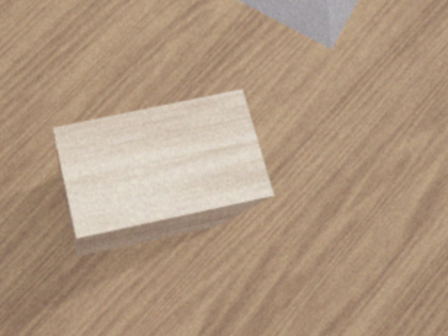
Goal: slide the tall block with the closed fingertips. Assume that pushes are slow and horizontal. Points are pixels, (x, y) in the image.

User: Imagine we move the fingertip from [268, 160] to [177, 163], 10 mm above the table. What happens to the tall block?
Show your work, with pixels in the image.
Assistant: In the image, it goes mostly left.
The center of mass is at [148, 184]. Projected to the push's height, it's at [141, 196].
The push's line passes above the center of mass.
Pushing left, above the center of mass, turns it counterclockwise.
Answer: It slides, and turns counterclockwise by about 30° (seen from above).
